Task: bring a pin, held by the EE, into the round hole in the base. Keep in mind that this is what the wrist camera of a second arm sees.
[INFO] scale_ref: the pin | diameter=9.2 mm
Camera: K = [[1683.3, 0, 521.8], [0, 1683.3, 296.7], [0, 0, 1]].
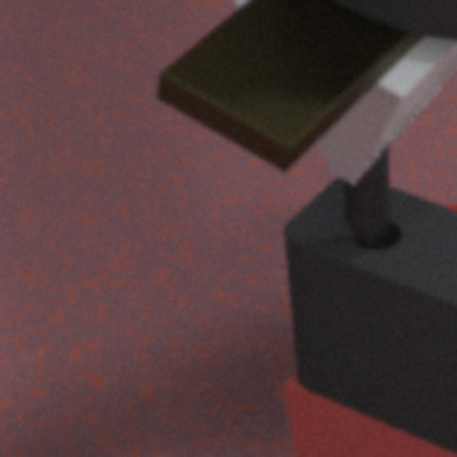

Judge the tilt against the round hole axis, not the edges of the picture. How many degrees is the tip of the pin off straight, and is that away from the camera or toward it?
8°, toward the camera
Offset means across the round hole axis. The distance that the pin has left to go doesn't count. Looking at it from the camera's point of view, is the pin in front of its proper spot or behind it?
front
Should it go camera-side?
No.
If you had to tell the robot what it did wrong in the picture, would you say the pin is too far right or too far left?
I'd say it's too far left.
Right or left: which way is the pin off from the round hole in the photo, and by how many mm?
Left, 1.8 mm
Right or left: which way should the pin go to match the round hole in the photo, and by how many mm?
Right, 1.8 mm
